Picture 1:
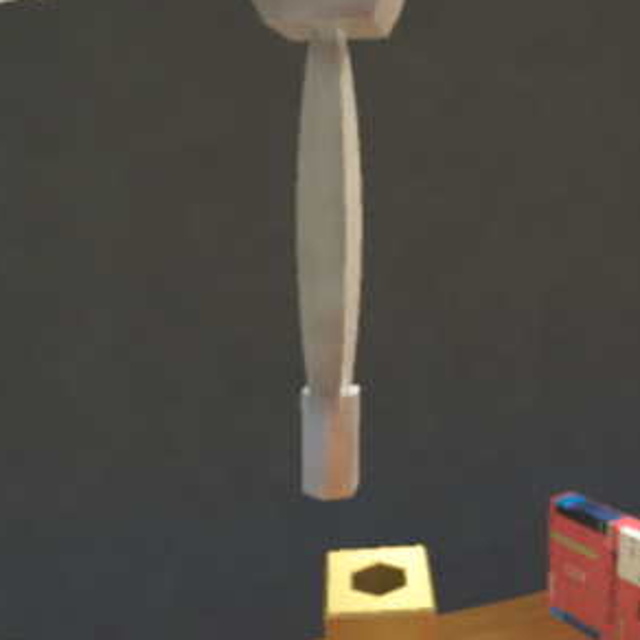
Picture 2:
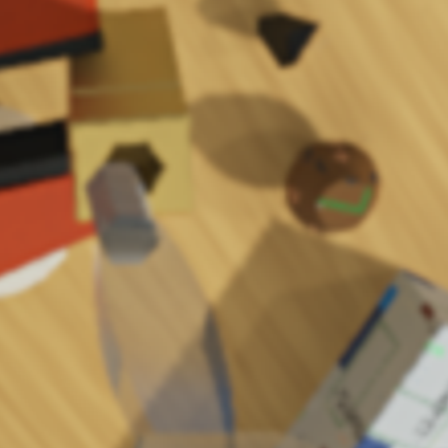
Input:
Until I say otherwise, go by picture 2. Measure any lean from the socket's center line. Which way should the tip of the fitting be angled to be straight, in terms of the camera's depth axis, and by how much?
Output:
Away from the camera, 4°
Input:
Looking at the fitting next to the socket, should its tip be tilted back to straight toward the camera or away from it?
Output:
Its tip should be tilted back away from the camera.
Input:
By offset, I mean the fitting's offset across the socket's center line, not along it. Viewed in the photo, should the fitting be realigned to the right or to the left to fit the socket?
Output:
Right
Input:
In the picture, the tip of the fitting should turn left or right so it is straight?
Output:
right
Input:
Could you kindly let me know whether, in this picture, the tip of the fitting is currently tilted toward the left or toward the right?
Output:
The tip is tilted toward the left.
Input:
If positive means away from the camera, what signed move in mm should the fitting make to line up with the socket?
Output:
+4 mm
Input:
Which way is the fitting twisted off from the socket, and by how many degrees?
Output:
Clockwise, 10°
